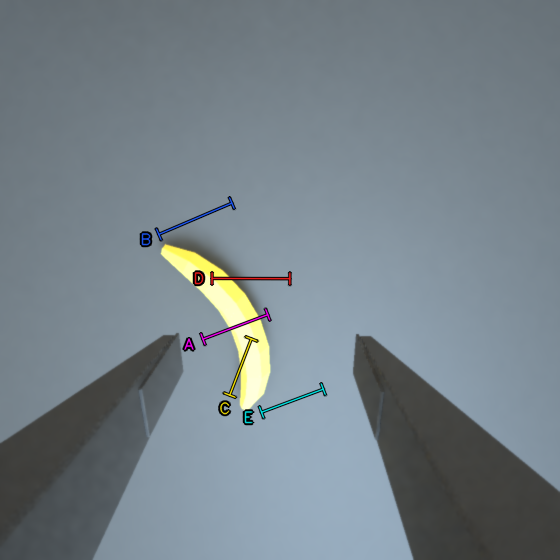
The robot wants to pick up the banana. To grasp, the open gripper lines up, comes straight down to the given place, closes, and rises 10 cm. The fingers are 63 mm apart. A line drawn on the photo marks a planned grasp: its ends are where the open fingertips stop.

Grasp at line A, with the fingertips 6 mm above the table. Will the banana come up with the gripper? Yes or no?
Yes
